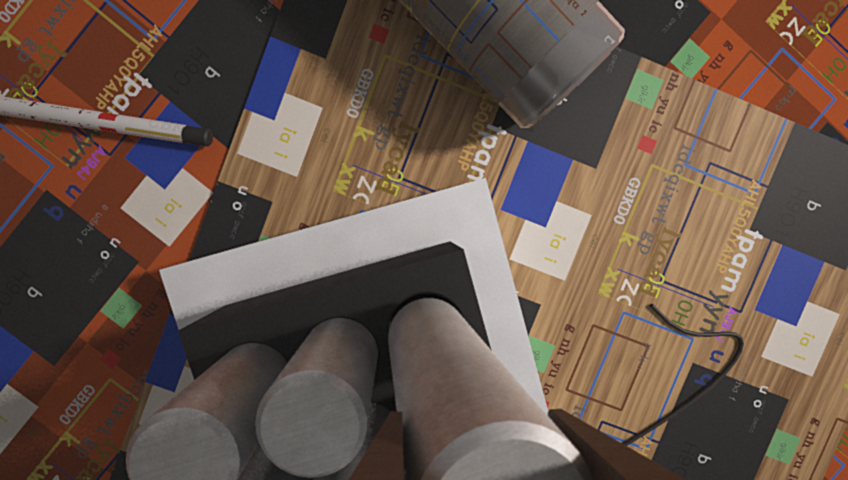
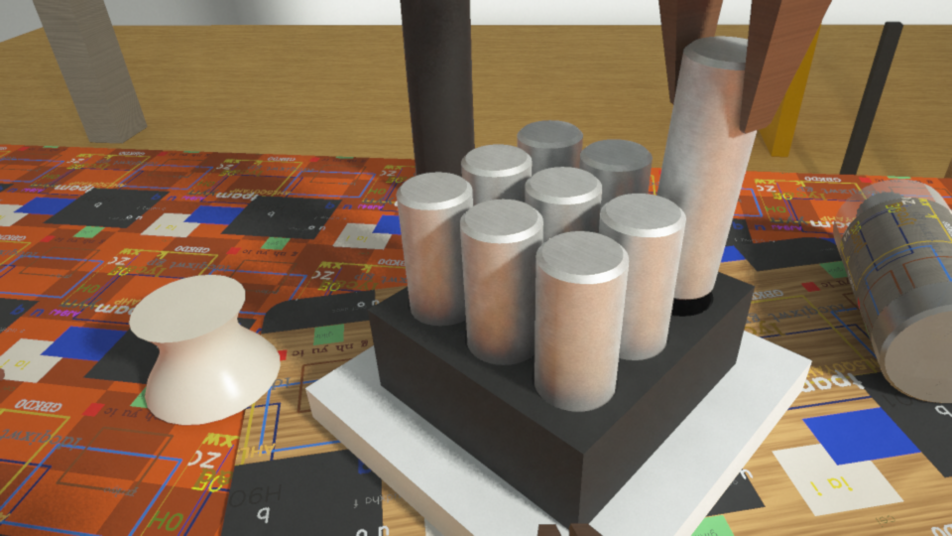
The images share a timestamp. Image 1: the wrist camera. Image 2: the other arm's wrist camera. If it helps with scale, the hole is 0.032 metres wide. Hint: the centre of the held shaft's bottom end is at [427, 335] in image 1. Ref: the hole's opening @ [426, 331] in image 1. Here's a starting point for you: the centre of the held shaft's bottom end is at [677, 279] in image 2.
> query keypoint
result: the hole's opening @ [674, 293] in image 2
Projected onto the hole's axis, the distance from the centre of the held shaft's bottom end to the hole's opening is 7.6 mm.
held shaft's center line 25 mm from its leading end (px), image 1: [436, 356]
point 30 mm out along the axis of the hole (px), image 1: [431, 354]
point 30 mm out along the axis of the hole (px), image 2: [683, 238]
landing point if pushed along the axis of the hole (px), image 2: [675, 293]
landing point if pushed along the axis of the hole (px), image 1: [426, 330]
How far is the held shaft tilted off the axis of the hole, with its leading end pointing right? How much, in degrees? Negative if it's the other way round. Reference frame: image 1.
-4
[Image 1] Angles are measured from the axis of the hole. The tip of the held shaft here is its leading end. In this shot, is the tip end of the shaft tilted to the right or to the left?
It's tilted to the left.
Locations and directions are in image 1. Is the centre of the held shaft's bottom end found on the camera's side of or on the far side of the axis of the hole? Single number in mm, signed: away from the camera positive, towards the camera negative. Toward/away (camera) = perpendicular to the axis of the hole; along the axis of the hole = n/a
0
